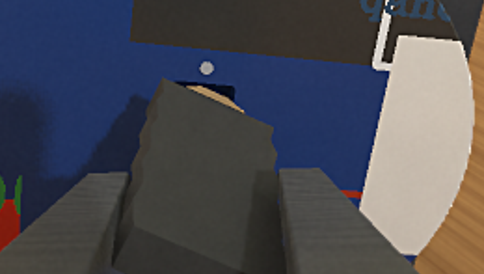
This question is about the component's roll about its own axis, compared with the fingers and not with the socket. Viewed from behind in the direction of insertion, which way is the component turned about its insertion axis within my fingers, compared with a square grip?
Clockwise

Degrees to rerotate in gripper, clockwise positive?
-28.2°

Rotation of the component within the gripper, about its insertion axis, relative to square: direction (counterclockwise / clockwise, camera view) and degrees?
clockwise, 28.2°

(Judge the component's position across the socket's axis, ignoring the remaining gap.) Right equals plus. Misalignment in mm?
1.3 mm

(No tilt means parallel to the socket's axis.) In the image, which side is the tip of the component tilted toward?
Right

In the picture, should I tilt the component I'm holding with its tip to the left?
Yes

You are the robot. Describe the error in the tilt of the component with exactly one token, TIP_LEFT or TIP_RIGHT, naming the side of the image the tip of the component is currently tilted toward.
TIP_RIGHT

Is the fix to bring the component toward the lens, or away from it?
Away from the lens, 4.3 mm.

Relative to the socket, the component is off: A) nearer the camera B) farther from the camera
A

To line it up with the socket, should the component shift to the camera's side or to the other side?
the other side

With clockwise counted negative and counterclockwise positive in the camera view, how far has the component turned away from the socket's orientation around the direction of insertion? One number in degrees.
-18.4°

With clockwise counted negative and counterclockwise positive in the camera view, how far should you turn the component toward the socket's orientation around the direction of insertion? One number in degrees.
+18.4°

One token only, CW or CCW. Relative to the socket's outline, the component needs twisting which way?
CCW

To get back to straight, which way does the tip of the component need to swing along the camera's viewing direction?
Toward the camera
